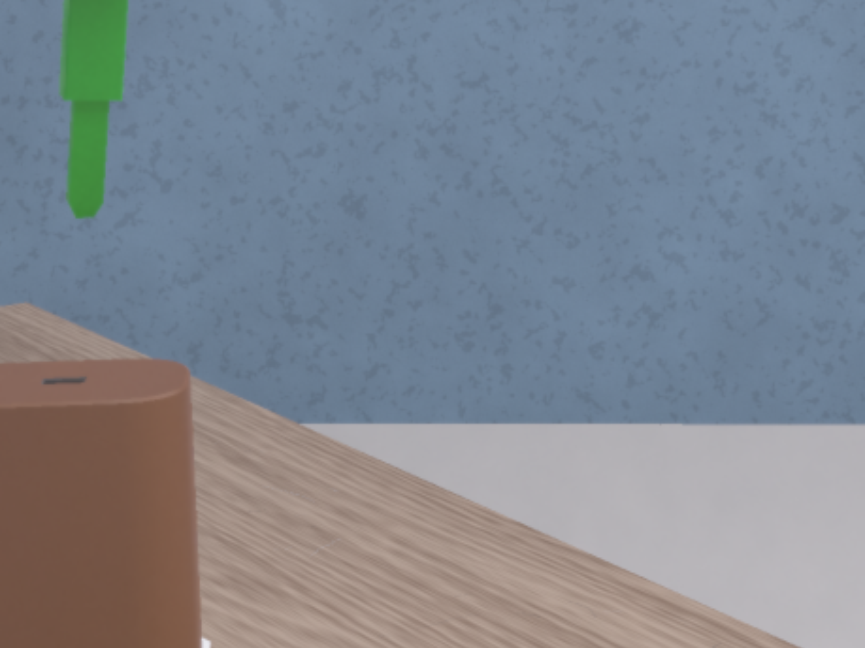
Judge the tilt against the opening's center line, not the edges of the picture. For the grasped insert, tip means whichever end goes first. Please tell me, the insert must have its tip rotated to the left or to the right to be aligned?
To the right.
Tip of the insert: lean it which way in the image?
Right
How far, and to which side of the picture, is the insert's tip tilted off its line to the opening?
6° to the left
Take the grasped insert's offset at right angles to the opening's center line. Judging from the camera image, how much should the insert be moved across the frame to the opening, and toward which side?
3.3 mm toward the left
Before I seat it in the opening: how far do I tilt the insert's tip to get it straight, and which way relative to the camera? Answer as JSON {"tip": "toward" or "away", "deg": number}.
{"tip": "toward", "deg": 8}
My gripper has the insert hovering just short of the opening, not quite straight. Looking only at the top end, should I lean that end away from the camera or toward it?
Away from the camera.
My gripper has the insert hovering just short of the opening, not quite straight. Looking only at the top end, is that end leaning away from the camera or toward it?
Toward the camera.
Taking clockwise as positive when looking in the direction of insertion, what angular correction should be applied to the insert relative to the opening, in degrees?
18°
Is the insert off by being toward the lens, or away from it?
Away from the lens, 3.4 mm.
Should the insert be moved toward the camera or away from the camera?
toward the camera
